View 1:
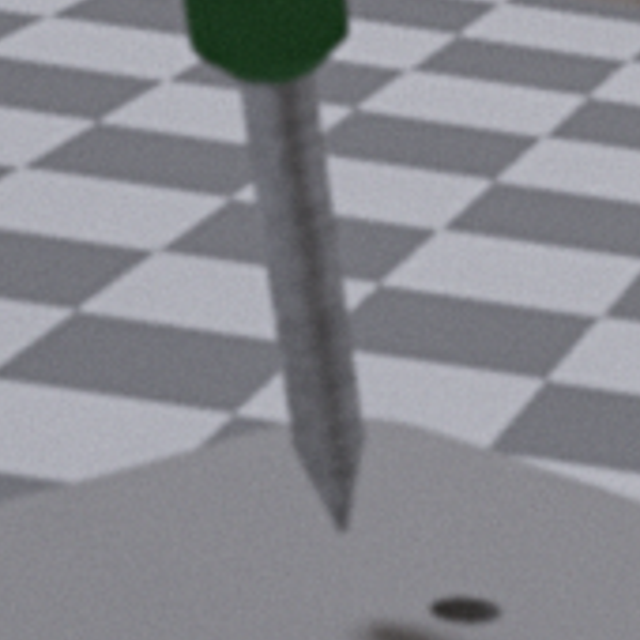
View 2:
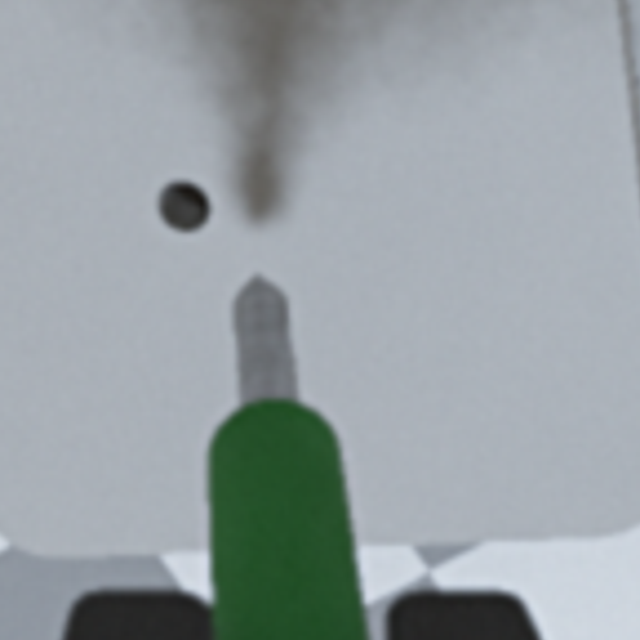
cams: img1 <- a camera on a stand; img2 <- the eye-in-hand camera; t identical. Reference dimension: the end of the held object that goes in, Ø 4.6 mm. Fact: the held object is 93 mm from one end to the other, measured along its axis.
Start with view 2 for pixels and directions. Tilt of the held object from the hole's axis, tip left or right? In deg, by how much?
left, 15 deg
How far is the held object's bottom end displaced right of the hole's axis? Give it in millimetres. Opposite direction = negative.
8.2
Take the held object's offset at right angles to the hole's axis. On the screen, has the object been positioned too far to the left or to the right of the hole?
It has been positioned too far to the right.
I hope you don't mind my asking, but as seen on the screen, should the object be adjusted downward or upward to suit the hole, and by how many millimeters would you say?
Upward, 3.2 mm
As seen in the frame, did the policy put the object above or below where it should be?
Below
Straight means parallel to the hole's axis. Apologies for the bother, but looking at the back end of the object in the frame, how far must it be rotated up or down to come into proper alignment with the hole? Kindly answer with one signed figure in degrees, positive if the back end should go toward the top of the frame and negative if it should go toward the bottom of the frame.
-3°
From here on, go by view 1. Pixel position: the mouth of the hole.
(465, 610)
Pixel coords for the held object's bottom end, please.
(341, 529)
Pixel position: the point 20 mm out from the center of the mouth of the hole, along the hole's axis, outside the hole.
(489, 330)
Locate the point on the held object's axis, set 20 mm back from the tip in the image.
(303, 264)
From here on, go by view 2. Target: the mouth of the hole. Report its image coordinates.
(183, 206)
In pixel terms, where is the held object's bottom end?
(258, 277)
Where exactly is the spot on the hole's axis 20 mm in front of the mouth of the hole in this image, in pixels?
(119, 296)
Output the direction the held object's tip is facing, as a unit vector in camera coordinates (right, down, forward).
[0.00, -0.34, 0.94]
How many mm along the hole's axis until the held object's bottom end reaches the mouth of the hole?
6.3 mm
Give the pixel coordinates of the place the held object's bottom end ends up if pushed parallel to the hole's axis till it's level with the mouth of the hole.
(274, 250)
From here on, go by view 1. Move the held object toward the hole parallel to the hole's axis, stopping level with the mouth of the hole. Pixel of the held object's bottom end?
(335, 617)
